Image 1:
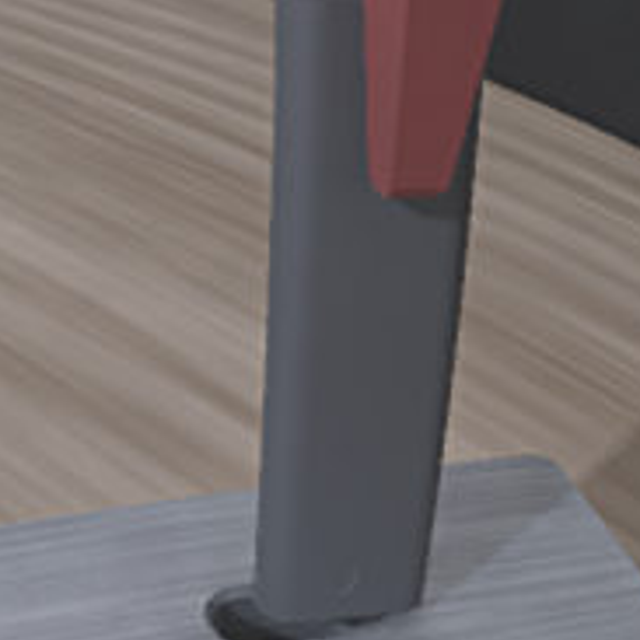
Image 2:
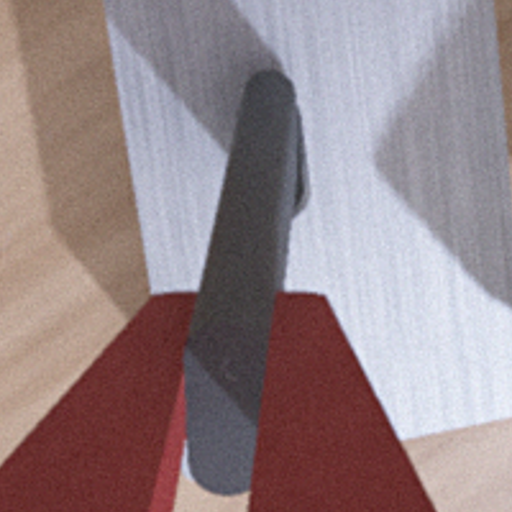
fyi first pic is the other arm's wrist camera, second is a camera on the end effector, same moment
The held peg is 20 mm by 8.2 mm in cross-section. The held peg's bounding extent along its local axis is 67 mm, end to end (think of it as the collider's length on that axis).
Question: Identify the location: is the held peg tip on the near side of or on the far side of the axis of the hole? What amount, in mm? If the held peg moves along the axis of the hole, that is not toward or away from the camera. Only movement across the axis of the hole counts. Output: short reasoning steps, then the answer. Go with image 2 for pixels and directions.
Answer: Image 2: leading end at (270, 131), hole at (273, 157)
Image 1: leading end at (339, 596), hole at (299, 608)
Let g be the gap along the axis, d the offset away from image 2's camera, and s the offset to the right in image 2
s ≈ 0.5 mm
In image 2 it looks -3.8 mm out along the axis: 0.42 g + 0.91 d = -3.8
In image 1 it looks 2.2 mm out along the axis: 0.73 g - 0.38 d - 0.57 s = 2.2
Solving: g = 1.0 mm, d = -4.6 mm
=> 4.6 mm to the near side
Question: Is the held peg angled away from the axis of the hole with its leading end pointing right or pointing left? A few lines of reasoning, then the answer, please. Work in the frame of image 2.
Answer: Leading end at (270, 131)
50 mm back along its center line: (240, 318)
If it were straight, that would be at (312, 305)
The difference has a component of 73.4 px left
At about 8.87 px/mm, that's 73.4 / 8.87 = 8.3 mm
Its tail end leans asin(8.3 / 50) = 10° that way, so its leading end points right
=> Right
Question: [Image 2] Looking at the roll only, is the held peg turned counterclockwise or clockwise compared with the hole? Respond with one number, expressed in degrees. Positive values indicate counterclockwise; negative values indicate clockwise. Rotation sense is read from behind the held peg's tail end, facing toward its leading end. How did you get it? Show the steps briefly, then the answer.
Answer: Across its leading end, its midline runs from (243, 131) to (297, 131)
Matched to the hole, that would run from (243, 134) to (296, 128)
So it's rolled about 6° clockwise
=> -6
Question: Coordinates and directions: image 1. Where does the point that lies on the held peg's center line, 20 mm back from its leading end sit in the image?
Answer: (354, 439)
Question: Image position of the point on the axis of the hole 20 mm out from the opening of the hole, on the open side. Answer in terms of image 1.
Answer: (325, 468)
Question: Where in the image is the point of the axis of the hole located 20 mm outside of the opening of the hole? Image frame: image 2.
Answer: (287, 217)
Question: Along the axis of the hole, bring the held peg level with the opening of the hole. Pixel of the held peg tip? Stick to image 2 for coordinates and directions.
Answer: (269, 129)
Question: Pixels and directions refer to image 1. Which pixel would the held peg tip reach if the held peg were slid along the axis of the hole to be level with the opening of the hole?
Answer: (337, 603)
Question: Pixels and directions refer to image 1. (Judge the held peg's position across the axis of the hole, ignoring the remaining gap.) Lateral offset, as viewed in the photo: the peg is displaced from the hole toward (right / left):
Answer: Right
